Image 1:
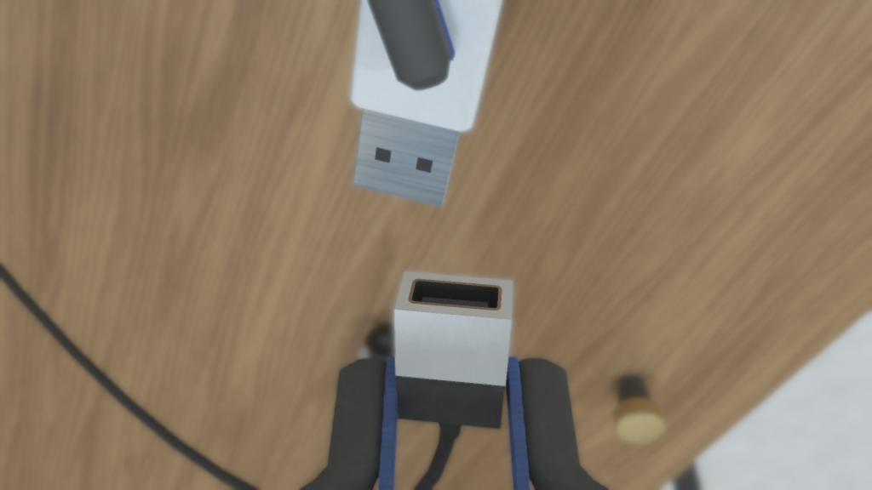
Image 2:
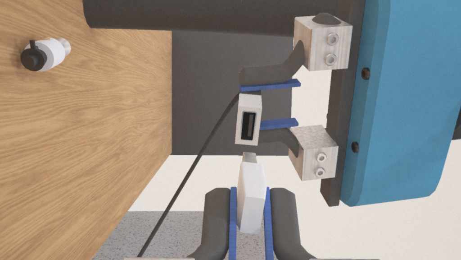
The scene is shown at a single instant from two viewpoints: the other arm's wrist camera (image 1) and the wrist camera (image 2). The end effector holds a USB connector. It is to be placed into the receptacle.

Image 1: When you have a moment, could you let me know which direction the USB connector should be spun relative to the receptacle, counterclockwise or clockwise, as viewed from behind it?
Counterclockwise
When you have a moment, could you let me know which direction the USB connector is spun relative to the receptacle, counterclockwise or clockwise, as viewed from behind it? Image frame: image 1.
Clockwise
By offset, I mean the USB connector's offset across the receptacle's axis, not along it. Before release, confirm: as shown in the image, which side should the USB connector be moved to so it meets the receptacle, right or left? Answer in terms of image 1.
Right
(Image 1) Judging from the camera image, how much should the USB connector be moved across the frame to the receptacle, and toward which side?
7.8 mm toward the right
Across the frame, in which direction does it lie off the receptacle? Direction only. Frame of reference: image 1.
left
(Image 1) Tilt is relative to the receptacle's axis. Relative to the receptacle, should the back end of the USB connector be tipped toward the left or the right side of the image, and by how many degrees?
Toward the left side, 8.9 degrees
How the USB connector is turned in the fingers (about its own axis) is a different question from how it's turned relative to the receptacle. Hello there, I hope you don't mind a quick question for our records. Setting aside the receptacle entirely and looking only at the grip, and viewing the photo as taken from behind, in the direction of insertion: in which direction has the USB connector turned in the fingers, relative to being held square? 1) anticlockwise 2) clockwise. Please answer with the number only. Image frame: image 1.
2
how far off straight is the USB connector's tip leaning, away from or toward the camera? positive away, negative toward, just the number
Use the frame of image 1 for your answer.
+3.4°
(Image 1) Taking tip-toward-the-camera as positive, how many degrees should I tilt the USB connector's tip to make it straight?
3.4 degrees
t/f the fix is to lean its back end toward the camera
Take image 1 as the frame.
false
